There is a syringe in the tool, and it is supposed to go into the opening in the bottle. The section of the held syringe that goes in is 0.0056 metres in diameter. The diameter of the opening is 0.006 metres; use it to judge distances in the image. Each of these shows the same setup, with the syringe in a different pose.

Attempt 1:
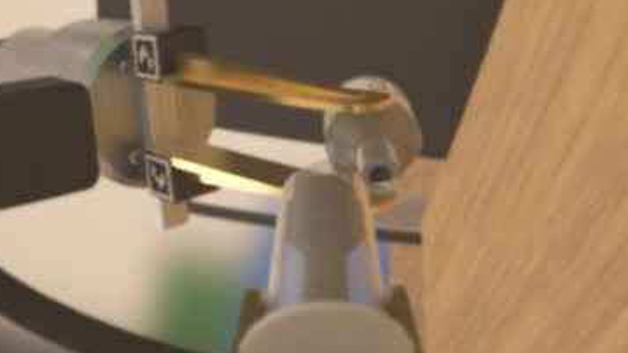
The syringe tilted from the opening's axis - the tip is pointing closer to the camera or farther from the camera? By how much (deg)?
0.0 degrees

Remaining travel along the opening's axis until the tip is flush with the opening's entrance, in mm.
19.1 mm

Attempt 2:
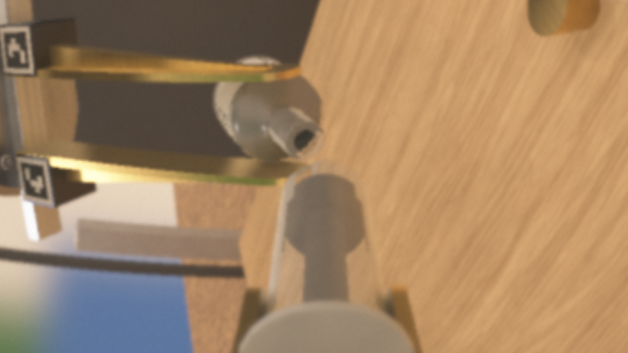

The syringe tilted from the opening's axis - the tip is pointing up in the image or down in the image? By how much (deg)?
up, 3.1 degrees

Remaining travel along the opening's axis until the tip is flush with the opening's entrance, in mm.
21.4 mm

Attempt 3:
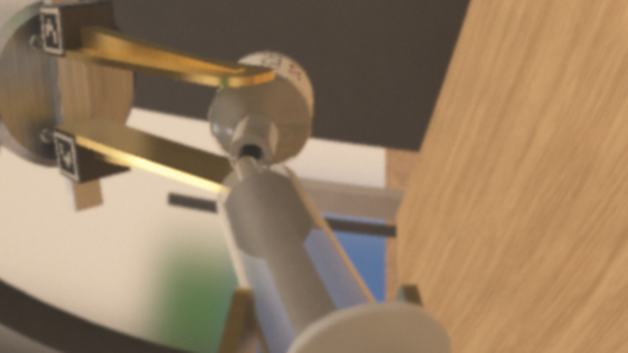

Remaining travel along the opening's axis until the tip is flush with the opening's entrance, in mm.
9.3 mm

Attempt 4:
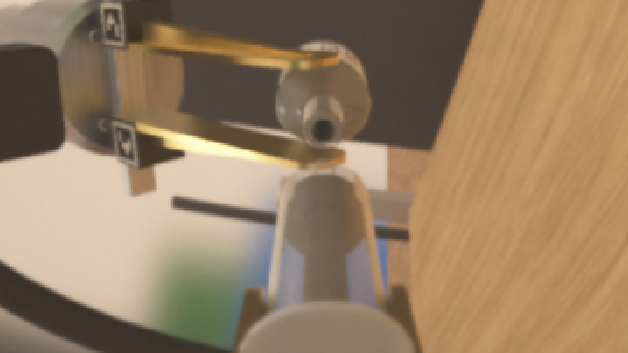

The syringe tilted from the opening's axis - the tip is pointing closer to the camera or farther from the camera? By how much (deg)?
0.0 degrees

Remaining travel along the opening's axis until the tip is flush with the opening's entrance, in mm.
26.6 mm

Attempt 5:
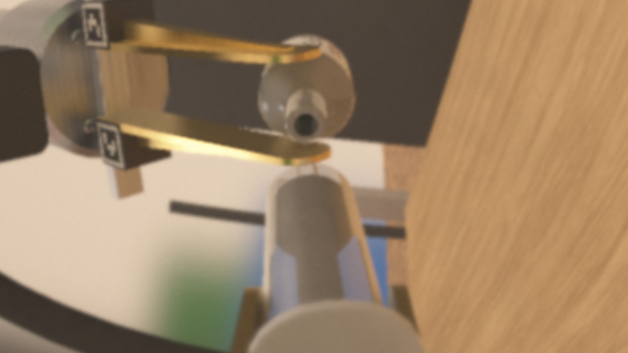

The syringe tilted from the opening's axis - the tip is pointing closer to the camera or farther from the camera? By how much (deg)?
farther, 0.2 degrees

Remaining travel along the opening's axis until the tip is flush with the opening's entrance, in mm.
23.4 mm

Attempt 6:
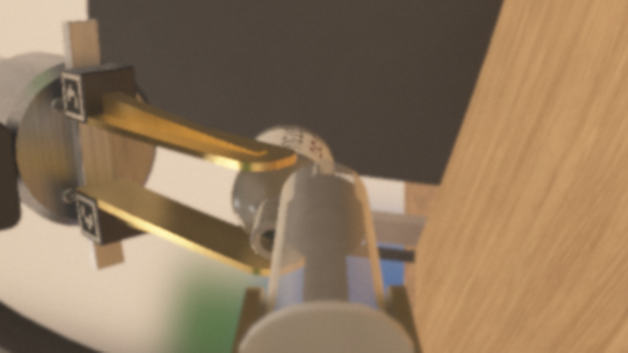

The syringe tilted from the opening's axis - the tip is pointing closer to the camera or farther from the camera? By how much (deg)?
closer, 1.1 degrees

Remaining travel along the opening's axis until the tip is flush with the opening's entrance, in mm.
4.4 mm
